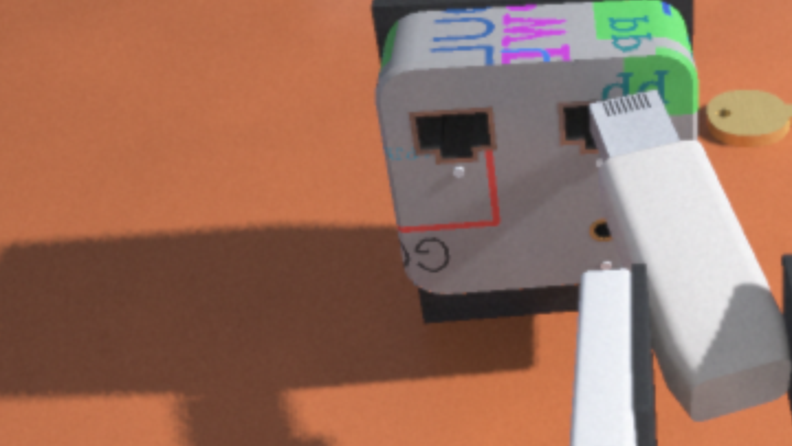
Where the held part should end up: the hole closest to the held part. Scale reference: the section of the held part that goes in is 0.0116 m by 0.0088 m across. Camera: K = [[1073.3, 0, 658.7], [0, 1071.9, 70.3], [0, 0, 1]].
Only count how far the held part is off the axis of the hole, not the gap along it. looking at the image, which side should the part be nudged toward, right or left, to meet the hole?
left

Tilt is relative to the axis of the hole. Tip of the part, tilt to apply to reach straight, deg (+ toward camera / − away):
-11°

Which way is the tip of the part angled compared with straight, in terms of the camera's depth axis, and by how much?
Toward the camera, 11°

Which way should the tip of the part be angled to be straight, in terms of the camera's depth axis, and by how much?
Away from the camera, 11°

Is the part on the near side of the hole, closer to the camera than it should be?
Yes

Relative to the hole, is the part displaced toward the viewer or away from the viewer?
Toward the viewer

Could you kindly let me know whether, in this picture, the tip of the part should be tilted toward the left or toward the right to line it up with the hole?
The tip should be tilted toward the right.

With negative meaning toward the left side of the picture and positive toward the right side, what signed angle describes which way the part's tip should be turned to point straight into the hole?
+11°
